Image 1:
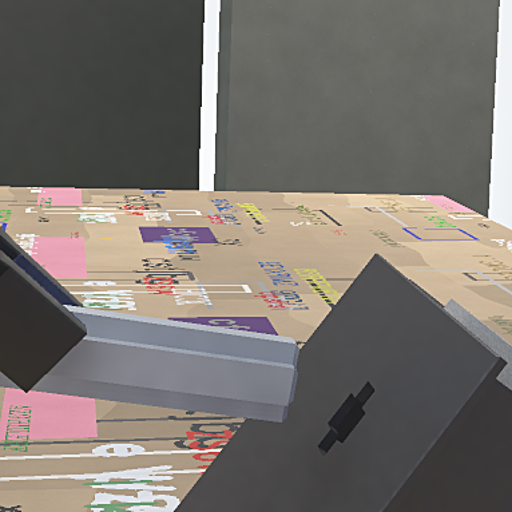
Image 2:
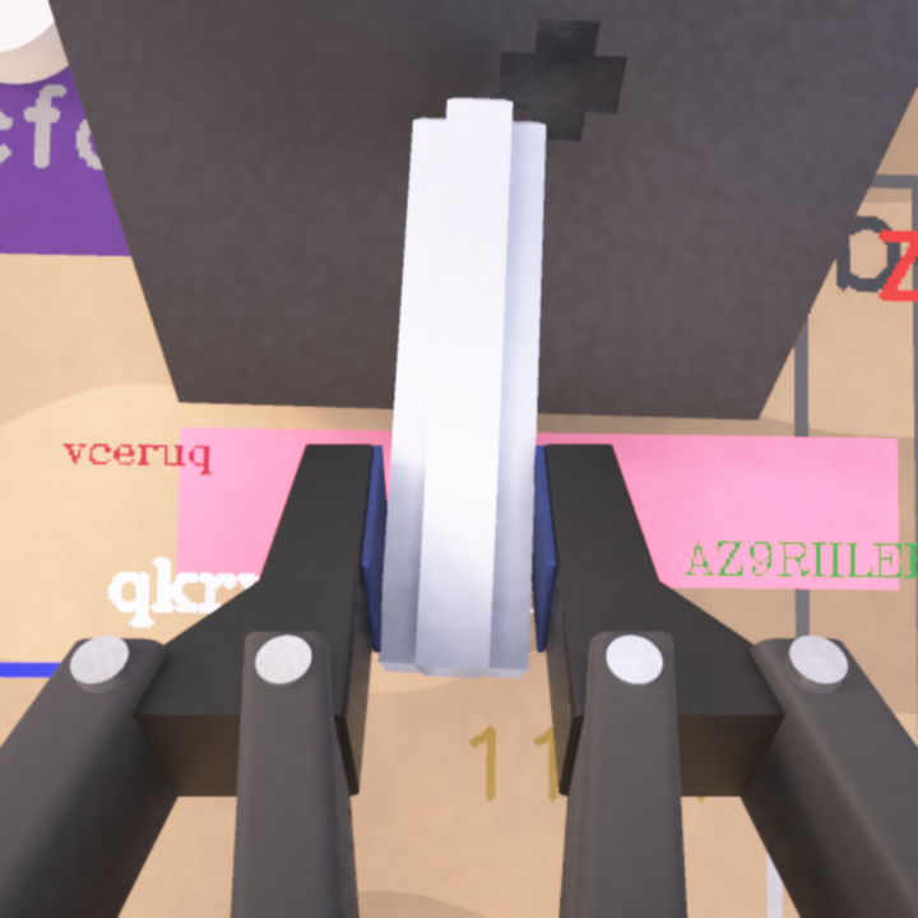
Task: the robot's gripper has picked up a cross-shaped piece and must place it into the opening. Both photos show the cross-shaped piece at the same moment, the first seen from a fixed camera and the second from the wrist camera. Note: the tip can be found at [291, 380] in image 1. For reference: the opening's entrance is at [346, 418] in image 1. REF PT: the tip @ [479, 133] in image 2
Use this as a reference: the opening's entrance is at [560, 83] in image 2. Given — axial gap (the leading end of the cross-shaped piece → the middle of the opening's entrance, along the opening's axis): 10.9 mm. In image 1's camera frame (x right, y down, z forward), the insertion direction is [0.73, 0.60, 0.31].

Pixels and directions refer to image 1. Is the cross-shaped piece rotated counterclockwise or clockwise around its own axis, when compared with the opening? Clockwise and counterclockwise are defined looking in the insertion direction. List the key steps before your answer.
Across its tip, its midline runs from [285, 414] to [297, 346]
Matched to the opening, that would run from [285, 413] to [298, 346]
So it's rolled about 2° counterclockwise
=> Counterclockwise
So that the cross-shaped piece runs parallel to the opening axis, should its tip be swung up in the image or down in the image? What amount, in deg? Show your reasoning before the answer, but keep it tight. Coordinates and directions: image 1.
Tip at [291, 380]
30 mm back along its center line: [141, 359]
If it were straight, that would be at [171, 294]
The difference has a component of 71.0 px down in the image
At about 5.18 px/mm, that's 71.0 / 5.18 = 13.7 mm
Its back end leans asin(13.7 / 30) = 27° that way, so its tip points up in the image
=> Down, 27 degrees
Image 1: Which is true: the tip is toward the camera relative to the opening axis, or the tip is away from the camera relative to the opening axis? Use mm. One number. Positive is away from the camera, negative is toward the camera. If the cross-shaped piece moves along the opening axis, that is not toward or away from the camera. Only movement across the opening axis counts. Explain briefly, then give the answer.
Image 1: tip at [291, 380], opening at [346, 418]
Image 2: tip at [479, 133], opening at [560, 83]
Let g be the gap along the axis, d the offset away from image 1's camera, and s the offset downward in image 1
s ≈ 0.1 mm
In image 1 it looks 13.6 mm out along the axis: 0.96 g + 0.29 d = 13.6
In image 2 it looks -10.9 mm across the axis (right is positive): -0.99 d - 0.15 s = -10.9
Solving: g = 10.8 mm, d = 11.0 mm
=> 11.0
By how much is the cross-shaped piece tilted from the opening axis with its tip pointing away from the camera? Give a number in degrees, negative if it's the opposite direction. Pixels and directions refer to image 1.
-5
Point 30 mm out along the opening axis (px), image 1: [225, 332]
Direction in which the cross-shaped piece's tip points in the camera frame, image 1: [0.94, 0.17, 0.30]
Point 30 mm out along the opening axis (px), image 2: [579, 217]
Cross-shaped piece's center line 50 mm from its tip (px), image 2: [460, 524]
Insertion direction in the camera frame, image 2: [0.01, -0.78, 0.63]
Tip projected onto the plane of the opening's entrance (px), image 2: [478, 90]
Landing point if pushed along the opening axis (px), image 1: [333, 409]
